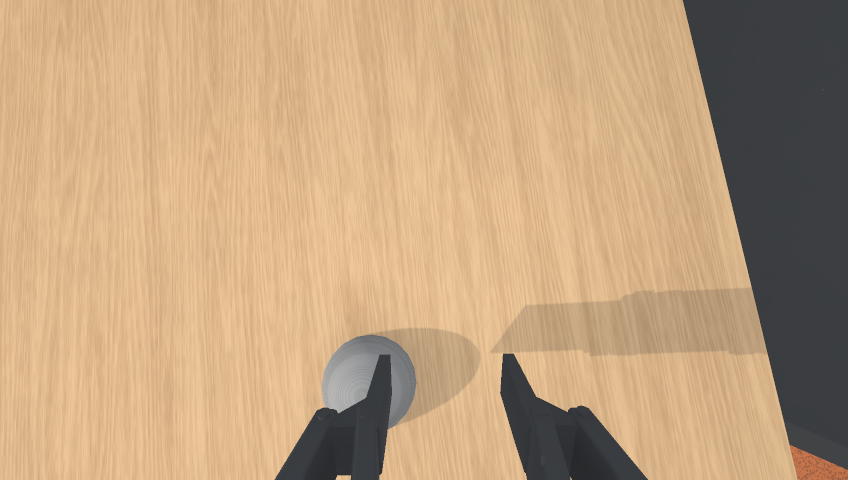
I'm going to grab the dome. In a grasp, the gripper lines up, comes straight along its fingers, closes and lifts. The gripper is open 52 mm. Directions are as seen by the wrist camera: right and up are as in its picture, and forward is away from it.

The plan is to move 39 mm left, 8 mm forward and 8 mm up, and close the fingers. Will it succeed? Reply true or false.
false

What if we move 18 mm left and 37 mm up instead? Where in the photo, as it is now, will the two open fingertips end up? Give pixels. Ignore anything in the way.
(353, 295) and (463, 295)

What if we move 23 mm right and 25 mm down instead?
(439, 426) and (550, 426)

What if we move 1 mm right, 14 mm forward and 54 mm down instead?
(396, 469) and (498, 468)

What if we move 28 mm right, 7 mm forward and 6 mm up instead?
(449, 357) and (555, 356)

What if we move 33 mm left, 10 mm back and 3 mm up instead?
(315, 375) and (432, 374)

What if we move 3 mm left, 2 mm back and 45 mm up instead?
(385, 279) and (496, 278)

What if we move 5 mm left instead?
(380, 374) and (491, 373)
